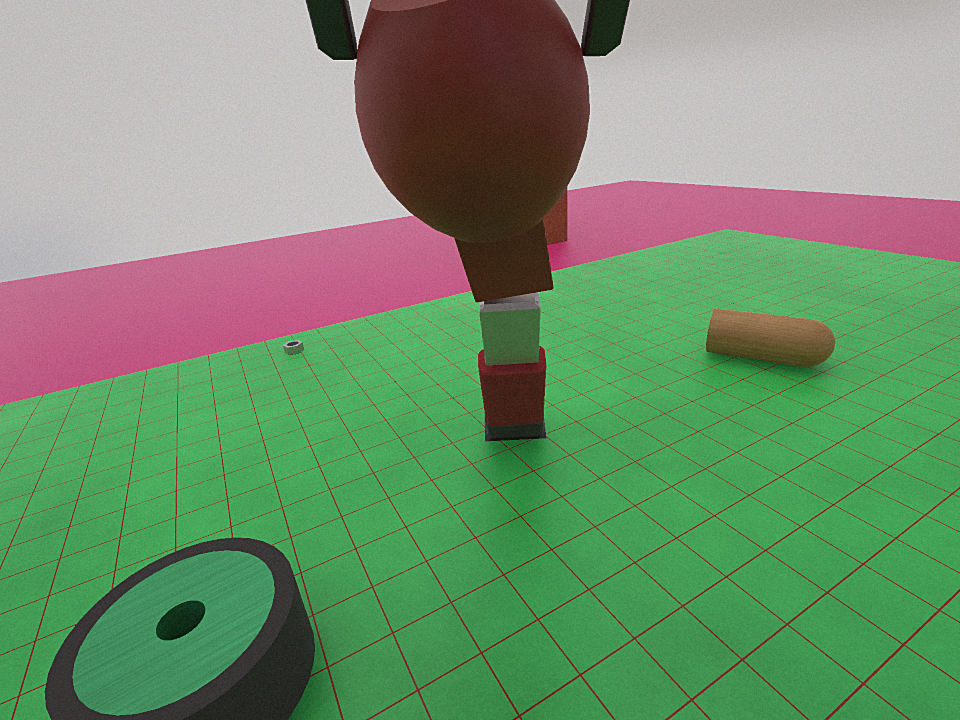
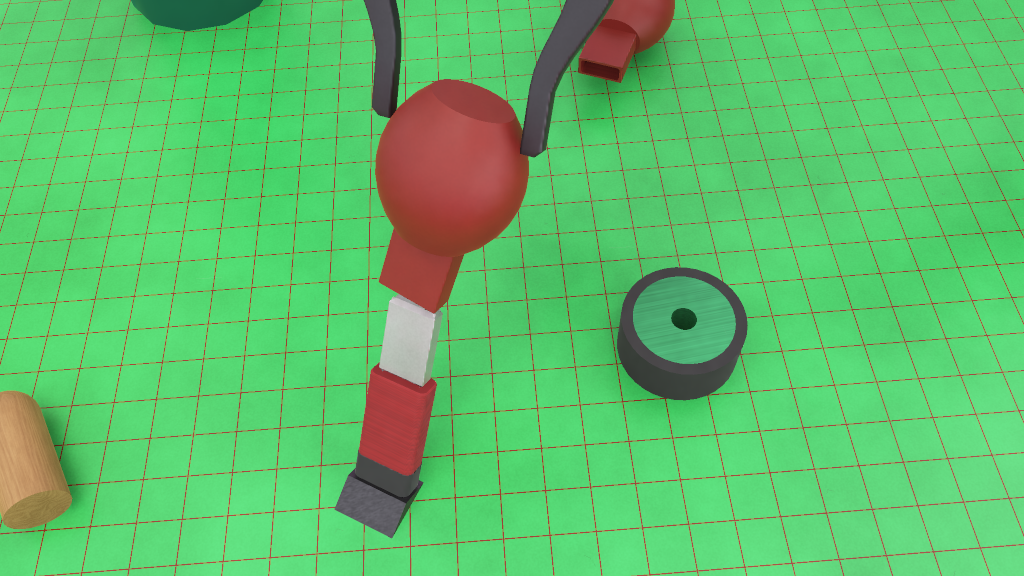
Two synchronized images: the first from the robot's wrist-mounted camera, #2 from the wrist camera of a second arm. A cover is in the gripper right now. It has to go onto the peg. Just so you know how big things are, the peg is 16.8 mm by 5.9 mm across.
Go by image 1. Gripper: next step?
Swing the cover's rear end 8 degrees right and 3 degrees to the near side, pivoting on its leading end. Shift the cover 0.001 m left and 0.001 m to the near side. Then push it straight on.
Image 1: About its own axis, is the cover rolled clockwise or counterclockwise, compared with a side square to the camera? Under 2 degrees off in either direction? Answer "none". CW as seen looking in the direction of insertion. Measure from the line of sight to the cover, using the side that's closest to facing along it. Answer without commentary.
clockwise
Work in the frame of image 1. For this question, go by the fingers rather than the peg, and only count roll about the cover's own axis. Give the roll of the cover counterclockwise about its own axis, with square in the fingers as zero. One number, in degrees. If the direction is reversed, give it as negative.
-1
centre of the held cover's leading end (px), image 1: (513, 284)
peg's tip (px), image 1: (509, 298)
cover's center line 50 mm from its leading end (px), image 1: (468, 93)
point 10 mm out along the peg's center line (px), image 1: (507, 272)
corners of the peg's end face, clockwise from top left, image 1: (480, 294), (537, 290), (538, 303), (480, 307)
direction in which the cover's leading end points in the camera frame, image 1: [0.22, 0.60, 0.77]
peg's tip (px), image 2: (416, 303)
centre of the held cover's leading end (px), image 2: (413, 291)
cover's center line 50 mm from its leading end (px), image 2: (455, 156)
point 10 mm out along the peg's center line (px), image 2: (421, 276)
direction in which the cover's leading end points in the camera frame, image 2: [-0.30, 0.77, 0.56]
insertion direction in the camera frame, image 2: [-0.20, 0.85, 0.48]
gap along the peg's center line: 0.004 m
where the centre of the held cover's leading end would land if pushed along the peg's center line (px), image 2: (411, 303)
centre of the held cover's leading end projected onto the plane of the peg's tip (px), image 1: (513, 295)
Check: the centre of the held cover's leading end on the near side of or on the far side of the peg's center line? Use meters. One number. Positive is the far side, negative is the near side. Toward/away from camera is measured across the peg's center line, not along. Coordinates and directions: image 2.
-0.001
